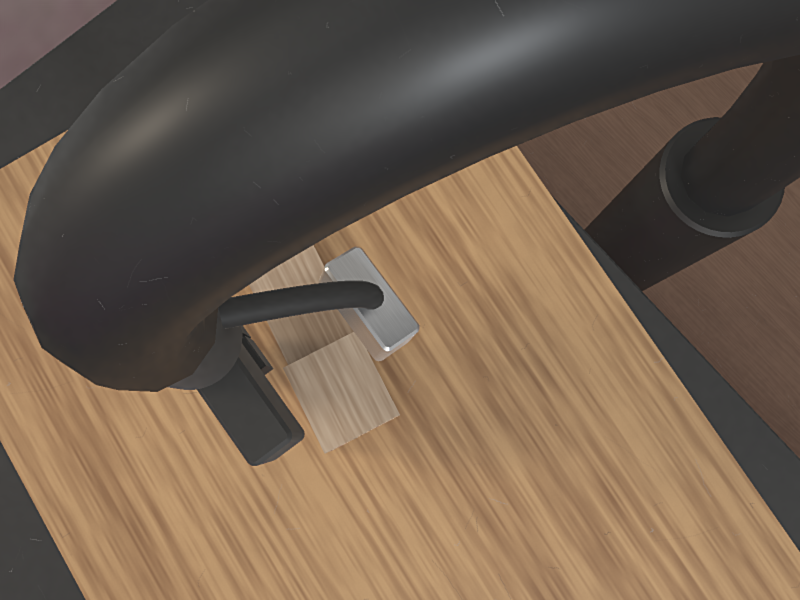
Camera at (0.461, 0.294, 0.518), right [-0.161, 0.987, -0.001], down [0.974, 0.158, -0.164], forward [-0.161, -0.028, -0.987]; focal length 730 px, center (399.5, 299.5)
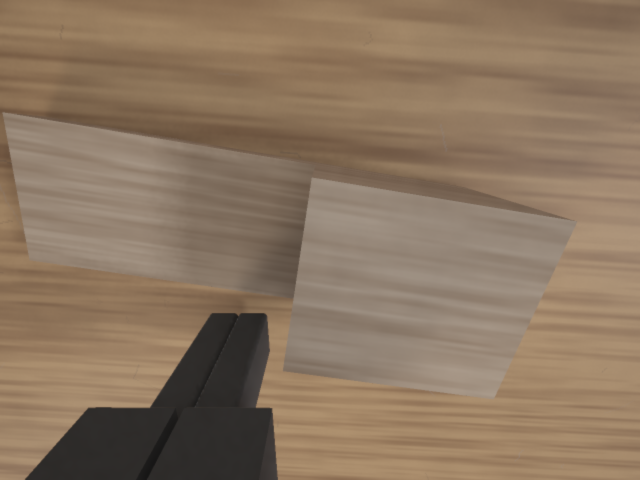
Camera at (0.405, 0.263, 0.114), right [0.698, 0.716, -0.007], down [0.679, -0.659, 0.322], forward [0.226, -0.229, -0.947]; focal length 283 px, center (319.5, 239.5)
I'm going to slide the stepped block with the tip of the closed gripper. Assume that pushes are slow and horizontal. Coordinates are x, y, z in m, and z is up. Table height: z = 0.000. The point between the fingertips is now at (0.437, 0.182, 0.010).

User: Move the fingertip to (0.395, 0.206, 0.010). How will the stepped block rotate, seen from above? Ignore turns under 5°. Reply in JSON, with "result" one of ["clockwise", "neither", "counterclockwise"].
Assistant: {"result": "clockwise"}

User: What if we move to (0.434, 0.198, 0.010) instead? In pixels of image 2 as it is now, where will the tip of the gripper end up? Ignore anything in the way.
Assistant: (259, 307)
